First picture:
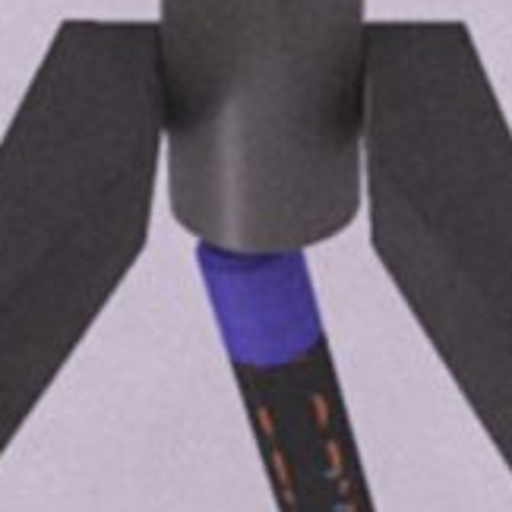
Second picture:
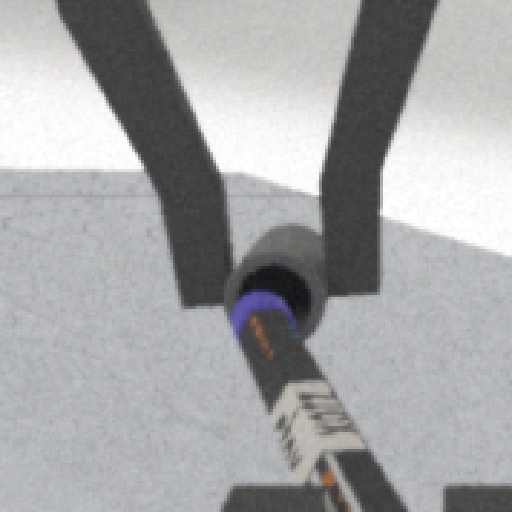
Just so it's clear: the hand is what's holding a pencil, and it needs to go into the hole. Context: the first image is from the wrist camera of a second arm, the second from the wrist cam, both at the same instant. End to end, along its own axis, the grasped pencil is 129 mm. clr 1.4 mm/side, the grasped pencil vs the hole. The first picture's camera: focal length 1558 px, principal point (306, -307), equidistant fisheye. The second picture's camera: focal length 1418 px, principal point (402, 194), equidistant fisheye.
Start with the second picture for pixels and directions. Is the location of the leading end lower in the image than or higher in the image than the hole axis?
Lower

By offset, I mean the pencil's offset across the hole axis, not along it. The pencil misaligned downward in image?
Yes
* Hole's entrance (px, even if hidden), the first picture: (265, 201)
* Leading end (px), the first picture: (243, 233)
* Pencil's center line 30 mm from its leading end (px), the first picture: (313, 466)
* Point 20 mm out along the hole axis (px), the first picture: (268, 375)
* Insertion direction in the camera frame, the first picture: [0.00, -0.97, -0.25]
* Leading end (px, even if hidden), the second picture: (260, 319)
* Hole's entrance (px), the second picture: (274, 302)
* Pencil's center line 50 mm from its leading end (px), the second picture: (298, 395)
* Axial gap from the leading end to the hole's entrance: 4.6 mm
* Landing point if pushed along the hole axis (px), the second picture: (263, 313)
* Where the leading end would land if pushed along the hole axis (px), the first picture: (242, 190)

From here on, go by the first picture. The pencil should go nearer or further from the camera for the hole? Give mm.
Nearer, 1.9 mm.

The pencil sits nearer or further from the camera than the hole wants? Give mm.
Further, 1.9 mm.
